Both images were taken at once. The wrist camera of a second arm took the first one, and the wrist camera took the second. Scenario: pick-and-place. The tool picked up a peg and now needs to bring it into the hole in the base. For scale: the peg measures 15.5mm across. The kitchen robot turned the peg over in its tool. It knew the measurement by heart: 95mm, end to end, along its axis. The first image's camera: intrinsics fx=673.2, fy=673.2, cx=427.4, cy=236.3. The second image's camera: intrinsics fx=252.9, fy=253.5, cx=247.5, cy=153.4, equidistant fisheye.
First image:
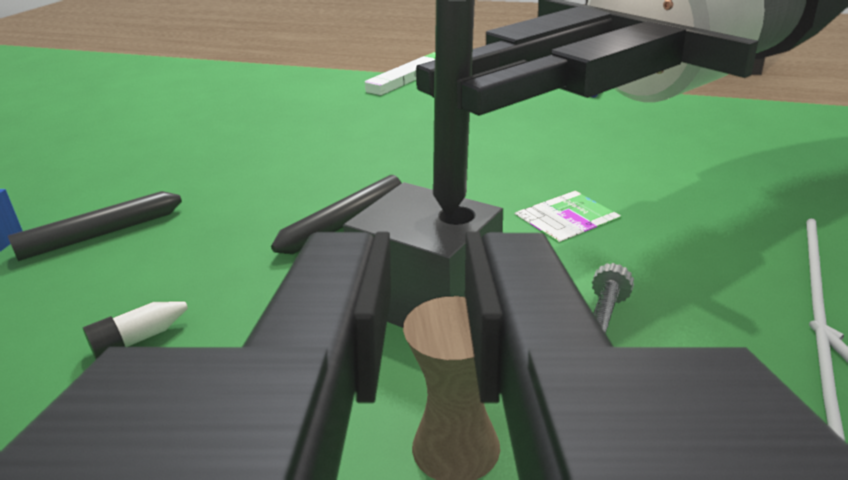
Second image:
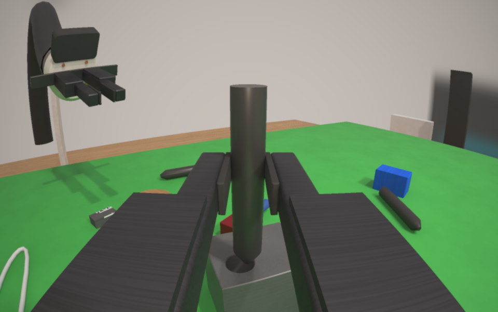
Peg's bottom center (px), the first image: (449,212)
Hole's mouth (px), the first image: (456,215)
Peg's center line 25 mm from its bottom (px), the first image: (450,161)
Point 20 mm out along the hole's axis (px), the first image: (456,176)
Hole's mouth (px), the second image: (239,262)
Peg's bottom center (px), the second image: (247,261)
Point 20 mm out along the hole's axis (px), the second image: (239,234)
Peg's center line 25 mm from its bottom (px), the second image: (247,226)
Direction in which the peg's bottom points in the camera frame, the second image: [-0.01, 0.94, 0.35]
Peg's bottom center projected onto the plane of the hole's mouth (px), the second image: (247,261)
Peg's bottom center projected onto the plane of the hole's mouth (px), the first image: (449,212)
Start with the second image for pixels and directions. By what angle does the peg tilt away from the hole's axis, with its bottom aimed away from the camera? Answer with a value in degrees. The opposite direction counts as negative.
4
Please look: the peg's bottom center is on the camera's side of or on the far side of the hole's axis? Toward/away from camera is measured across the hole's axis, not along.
Far side
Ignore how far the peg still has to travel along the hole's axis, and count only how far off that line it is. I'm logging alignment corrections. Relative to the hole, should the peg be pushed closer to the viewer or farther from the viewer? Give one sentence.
It should be pushed closer to the viewer.
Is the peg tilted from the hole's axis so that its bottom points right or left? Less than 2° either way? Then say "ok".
ok
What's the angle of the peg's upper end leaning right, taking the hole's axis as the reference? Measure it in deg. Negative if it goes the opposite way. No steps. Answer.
0
